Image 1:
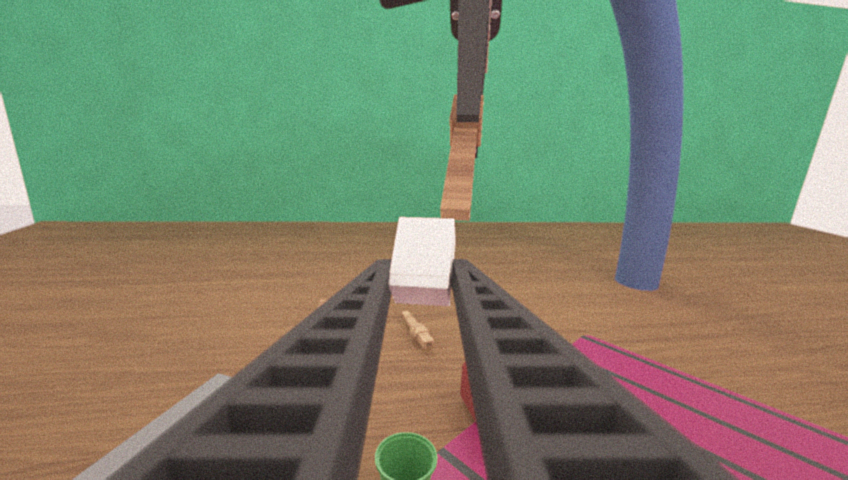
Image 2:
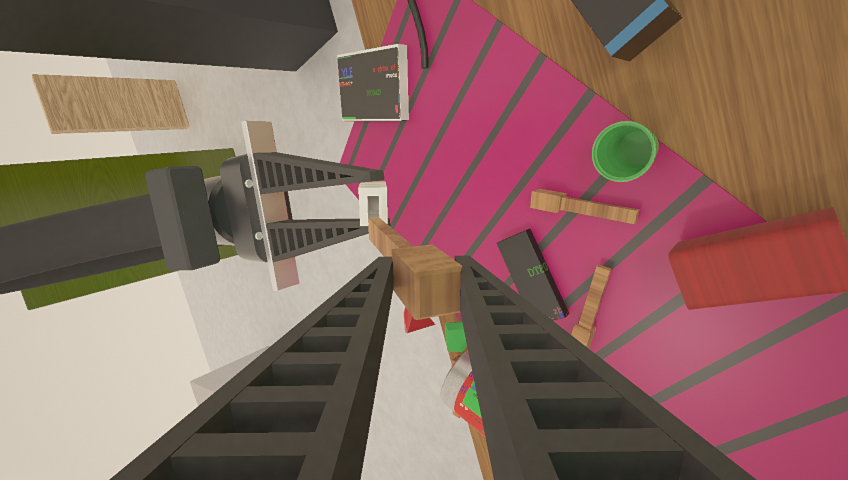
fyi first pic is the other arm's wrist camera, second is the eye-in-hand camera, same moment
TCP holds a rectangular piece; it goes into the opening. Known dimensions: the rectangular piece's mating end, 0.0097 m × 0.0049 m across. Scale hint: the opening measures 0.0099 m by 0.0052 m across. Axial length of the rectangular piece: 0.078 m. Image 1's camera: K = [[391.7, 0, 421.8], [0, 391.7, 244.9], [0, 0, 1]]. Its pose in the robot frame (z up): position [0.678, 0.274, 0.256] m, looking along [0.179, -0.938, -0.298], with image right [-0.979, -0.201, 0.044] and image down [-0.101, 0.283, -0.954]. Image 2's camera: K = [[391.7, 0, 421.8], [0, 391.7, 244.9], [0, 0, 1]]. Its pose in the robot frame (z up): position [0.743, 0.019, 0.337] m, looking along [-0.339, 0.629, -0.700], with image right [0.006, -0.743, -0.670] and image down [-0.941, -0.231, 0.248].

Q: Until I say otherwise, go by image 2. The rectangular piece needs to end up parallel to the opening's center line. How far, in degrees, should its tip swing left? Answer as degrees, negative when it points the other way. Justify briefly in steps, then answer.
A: Tip at (373, 228)
50 mm back along its center line: (408, 262)
If it were straight, that would be at (373, 263)
The difference has a component of 34.8 px right
At about 3.09 px/mm, that's 34.8 / 3.09 = 11.3 mm
Its rear end leans asin(11.3 / 50) = 13° that way, so its tip points left
Answer: -13
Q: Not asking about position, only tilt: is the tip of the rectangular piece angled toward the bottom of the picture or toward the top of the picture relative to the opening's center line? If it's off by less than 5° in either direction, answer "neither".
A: neither
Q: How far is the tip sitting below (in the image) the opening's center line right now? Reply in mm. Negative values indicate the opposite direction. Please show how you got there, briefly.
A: Tip at (373, 228), opening at (373, 206)
Gap along the axis ≈ 6.3 mm
Pushed straight in, it lands at (373, 225)
Its miss has a component of 18.2 px toward the bottom of the picture
Scale that way ≈ 2.16 px/mm
Offset = 18.2 / 2.16 = 8.4 mm
Answer: 8.4
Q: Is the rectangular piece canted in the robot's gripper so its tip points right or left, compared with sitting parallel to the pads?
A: left
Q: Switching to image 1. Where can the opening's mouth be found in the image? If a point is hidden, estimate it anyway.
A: (428, 229)
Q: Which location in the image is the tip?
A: (455, 215)
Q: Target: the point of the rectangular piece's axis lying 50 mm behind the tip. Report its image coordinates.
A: (464, 137)
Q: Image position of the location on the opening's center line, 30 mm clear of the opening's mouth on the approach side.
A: (436, 162)
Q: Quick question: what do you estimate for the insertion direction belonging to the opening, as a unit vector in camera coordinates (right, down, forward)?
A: [-0.11, 0.85, -0.52]
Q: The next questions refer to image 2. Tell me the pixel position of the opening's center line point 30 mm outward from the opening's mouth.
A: (373, 220)
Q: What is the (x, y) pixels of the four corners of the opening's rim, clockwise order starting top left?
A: (367, 196), (378, 195), (379, 217), (367, 217)
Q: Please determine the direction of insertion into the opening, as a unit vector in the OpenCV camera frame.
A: [-0.12, -0.27, 0.96]
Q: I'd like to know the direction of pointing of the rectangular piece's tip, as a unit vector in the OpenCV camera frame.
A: [-0.34, -0.27, 0.90]
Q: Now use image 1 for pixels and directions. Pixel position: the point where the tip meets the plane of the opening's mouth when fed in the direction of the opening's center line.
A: (453, 230)
